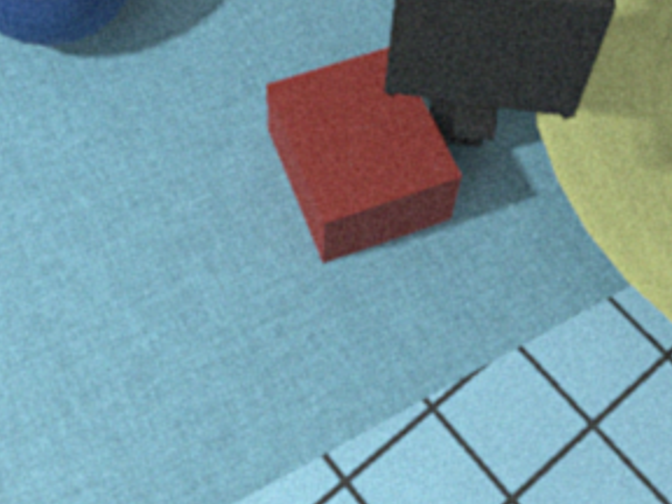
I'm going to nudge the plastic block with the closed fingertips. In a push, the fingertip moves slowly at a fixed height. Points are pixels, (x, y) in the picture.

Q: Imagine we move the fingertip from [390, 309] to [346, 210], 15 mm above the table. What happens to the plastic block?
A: It slides, and turns clockwise by about 20° (seen from above).
